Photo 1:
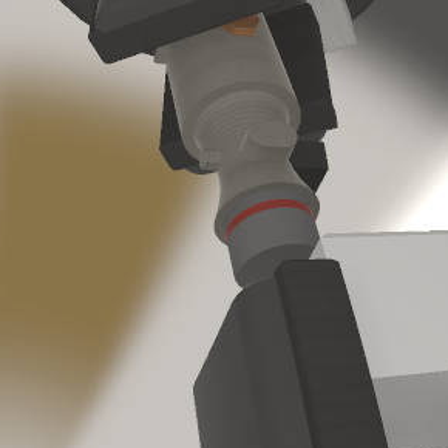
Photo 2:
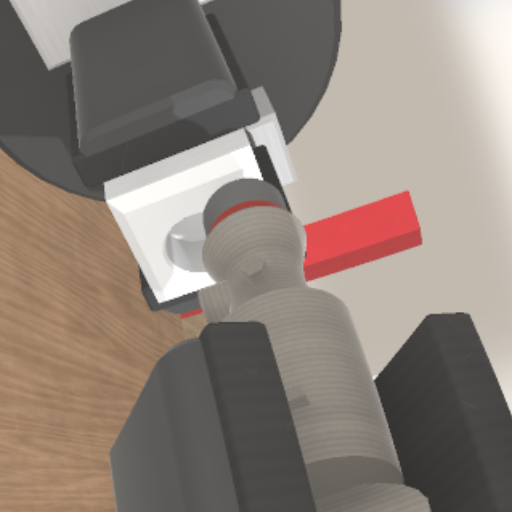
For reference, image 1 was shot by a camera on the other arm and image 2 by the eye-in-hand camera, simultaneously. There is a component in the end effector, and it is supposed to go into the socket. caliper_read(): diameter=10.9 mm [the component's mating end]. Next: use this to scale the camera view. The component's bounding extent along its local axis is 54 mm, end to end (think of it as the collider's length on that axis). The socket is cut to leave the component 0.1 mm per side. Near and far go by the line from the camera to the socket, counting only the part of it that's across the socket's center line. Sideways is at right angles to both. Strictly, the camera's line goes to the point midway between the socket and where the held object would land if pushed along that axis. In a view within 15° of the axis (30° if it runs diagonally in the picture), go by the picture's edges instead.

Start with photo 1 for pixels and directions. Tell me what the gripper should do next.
Move the component 11.2 mm right and 2.1 mm towards the camera. Then push it straight in.
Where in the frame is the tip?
x=280, y=270
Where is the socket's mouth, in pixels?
x=387, y=279
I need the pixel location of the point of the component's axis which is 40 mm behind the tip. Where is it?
x=216, y=44
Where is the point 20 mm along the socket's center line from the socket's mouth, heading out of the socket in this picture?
x=338, y=141
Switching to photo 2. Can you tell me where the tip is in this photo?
x=243, y=211
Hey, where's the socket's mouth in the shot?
x=204, y=245
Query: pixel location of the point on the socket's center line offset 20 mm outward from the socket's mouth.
x=227, y=350
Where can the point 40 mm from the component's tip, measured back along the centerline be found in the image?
x=313, y=477
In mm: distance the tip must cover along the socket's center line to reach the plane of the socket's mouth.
6.5 mm
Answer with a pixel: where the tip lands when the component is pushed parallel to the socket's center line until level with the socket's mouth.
x=233, y=181
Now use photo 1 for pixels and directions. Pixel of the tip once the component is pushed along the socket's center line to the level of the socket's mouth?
x=292, y=319
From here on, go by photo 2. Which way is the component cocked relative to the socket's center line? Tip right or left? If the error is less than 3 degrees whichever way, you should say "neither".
neither
